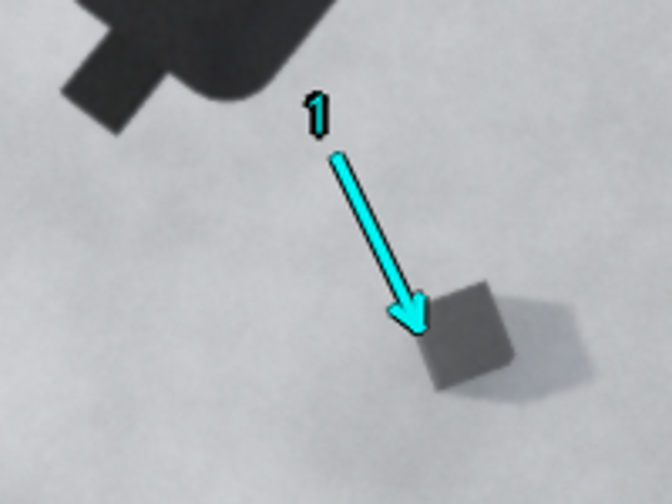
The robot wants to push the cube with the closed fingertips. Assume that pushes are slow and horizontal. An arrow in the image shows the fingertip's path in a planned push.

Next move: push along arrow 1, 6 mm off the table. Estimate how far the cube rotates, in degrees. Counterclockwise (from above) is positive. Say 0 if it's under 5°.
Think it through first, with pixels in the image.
The push goes from (337, 158) to (418, 327).
In the image, it goes mostly down.
The center of mass is at (460, 336).
The push's line passes left of the center of mass.
Pushing down, left of the center of mass, turns it counterclockwise.
Answer: 25
